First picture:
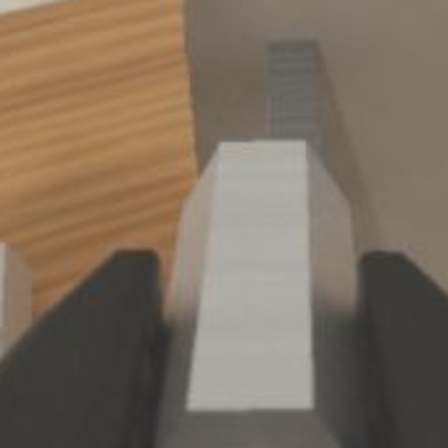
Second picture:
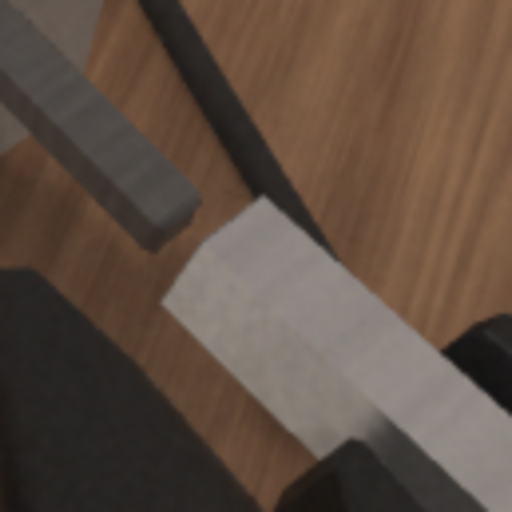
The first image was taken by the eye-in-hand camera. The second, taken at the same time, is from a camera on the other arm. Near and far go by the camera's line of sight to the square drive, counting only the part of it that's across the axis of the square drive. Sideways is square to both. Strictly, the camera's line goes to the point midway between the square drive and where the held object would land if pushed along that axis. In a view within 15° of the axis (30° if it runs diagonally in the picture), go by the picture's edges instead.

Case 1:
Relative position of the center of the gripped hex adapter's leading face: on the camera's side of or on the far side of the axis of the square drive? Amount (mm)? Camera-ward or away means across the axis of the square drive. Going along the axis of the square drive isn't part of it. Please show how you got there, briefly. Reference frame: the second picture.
The second picture: leading end at (218, 254), square drive at (178, 228)
The first picture: leading end at (265, 205), square drive at (297, 232)
Let g be the gap along the axis, d the offset away from the second picture's camera, and s the offset to the right in the second picture
s ≈ 0.9 mm
In the second picture it looks 4.2 mm out along the axis: 0.98 g + 0.2 d = 4.2
In the first picture it looks -2.6 mm out along the axis: 0.57 g + 0.72 d - 0.39 s = -2.6
Solving: g = 5.9 mm, d = -7.8 mm
=> 7.8 mm to the camera's side
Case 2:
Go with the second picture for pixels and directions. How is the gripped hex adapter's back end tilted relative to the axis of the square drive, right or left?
Right
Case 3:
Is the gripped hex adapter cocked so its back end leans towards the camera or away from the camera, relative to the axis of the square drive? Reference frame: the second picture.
Towards
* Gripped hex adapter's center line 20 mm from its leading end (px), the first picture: (260, 328)
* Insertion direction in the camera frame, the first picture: [0.03, -0.46, 0.89]
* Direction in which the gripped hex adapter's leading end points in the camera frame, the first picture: [0.04, -0.38, 0.93]
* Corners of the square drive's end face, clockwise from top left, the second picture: (164, 231), (203, 201), (191, 225), (154, 254)
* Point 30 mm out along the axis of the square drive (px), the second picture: (412, 466)
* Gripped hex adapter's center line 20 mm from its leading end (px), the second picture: (389, 414)
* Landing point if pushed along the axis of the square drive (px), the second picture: (173, 209)
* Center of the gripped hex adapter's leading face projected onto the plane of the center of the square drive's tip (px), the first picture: (266, 171)
